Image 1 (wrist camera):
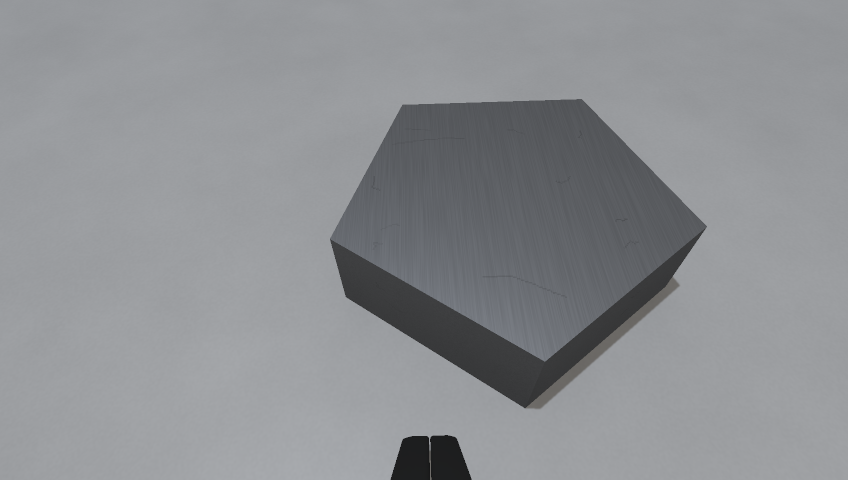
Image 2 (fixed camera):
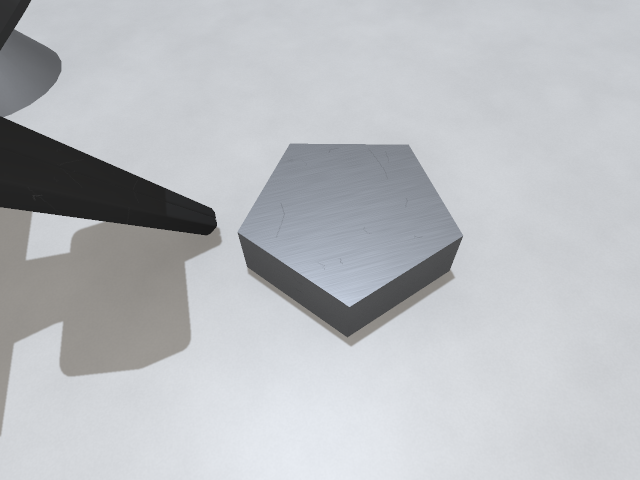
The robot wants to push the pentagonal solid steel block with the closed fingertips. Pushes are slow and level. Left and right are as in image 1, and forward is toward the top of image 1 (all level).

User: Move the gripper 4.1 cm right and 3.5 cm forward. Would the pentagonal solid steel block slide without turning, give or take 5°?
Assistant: No
